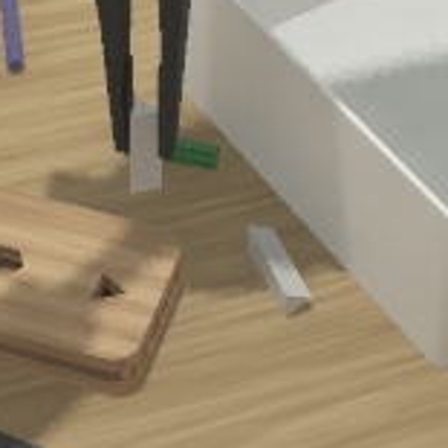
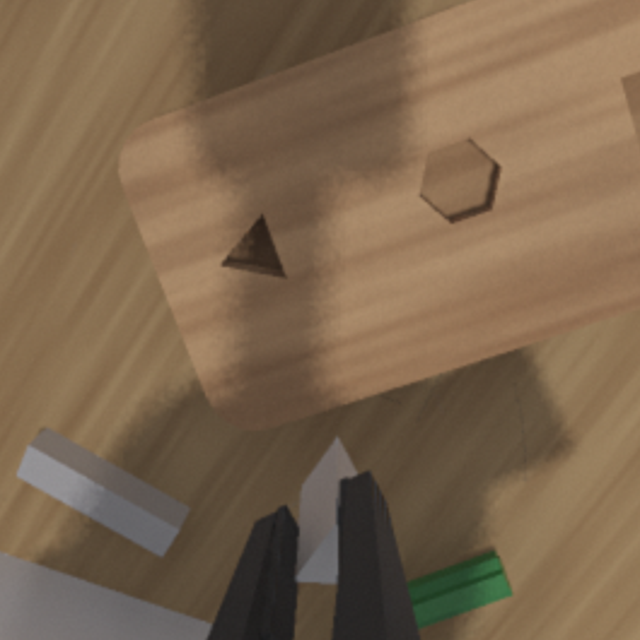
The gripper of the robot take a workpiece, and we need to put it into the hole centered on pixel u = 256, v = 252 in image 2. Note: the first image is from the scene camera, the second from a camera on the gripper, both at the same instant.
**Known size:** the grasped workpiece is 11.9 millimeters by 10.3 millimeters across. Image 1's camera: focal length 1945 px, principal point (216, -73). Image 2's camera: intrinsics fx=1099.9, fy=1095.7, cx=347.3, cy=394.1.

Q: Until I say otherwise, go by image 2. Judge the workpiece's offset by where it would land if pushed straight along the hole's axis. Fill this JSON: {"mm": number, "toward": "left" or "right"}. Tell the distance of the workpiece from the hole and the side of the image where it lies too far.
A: {"mm": 15, "toward": "right"}
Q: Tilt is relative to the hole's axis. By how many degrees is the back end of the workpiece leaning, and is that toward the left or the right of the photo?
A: 3°, toward the right.
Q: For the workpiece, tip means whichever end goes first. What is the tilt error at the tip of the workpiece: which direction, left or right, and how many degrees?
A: Left, 3°
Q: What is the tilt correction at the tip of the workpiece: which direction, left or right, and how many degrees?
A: Right, 3°
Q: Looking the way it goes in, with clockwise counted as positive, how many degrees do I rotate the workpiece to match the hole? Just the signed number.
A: +7
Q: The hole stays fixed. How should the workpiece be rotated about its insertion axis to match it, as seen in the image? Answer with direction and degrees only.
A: clockwise 7 degrees
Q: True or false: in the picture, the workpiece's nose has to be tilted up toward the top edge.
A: False
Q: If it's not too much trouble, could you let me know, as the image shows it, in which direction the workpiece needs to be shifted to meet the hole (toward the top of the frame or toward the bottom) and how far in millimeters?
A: Toward the top of the frame, 38 mm
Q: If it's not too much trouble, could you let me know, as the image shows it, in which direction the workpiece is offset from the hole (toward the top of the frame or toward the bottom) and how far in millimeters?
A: Toward the bottom of the frame, 38 mm
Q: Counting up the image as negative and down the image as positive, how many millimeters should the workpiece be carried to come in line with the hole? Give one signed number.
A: -38 mm
